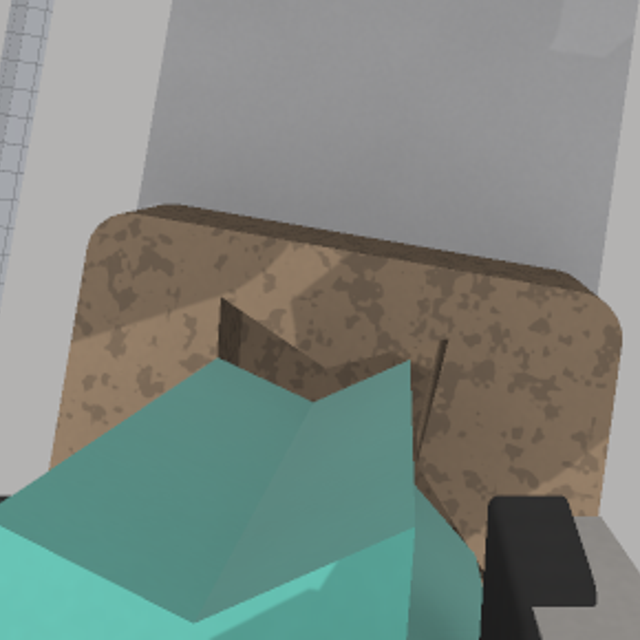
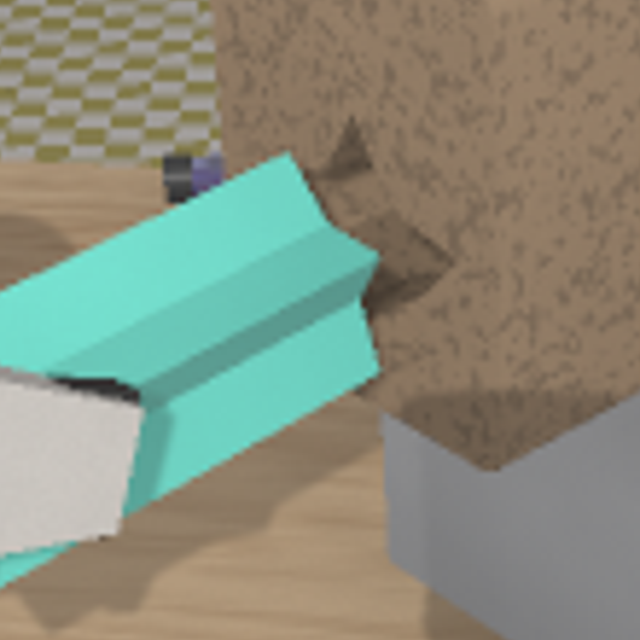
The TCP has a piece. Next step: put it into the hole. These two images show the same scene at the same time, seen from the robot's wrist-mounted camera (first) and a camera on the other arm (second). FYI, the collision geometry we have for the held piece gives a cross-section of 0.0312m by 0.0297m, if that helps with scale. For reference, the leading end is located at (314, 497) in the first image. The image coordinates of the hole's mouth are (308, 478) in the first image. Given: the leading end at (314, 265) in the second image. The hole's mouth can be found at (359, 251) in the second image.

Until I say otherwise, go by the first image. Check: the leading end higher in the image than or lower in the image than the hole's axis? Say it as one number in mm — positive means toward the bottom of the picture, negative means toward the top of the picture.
0.2
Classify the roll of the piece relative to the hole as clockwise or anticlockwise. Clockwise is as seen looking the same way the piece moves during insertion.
anticlockwise
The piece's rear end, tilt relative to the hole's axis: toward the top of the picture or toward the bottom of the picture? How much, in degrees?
up, 3°
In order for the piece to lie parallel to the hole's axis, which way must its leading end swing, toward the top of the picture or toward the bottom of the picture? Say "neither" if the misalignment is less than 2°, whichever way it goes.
up
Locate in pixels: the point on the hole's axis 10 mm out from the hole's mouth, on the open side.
(300, 502)
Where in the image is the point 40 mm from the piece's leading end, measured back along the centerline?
(276, 604)
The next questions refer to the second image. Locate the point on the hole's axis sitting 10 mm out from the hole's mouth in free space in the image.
(300, 278)
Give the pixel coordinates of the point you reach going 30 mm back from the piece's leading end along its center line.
(128, 363)
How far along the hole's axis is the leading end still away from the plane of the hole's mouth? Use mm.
6.8 mm
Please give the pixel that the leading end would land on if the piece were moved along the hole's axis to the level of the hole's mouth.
(354, 247)
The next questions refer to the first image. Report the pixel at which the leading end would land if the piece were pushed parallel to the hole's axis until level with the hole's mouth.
(319, 480)
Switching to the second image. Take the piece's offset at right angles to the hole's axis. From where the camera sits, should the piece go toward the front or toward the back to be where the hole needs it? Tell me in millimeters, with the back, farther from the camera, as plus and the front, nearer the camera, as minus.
-0.9 mm
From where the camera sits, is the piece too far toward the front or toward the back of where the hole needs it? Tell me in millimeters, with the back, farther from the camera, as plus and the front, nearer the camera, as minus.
+0.9 mm
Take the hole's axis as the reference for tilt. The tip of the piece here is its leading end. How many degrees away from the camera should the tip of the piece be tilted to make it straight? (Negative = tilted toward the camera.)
2°
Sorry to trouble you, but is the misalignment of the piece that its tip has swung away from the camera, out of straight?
No
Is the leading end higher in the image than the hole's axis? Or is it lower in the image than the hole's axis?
higher
